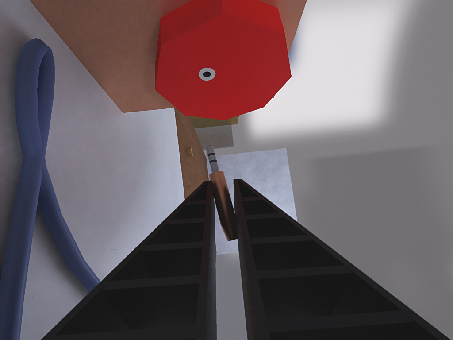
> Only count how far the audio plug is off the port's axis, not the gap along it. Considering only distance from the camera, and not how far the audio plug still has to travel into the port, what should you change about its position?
Move it closer to the camera

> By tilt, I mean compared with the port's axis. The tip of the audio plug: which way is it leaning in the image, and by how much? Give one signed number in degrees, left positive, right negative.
8°

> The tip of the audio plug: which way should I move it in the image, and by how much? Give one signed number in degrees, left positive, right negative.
-8°

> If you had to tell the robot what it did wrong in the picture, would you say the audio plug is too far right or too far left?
I'd say it's too far left.
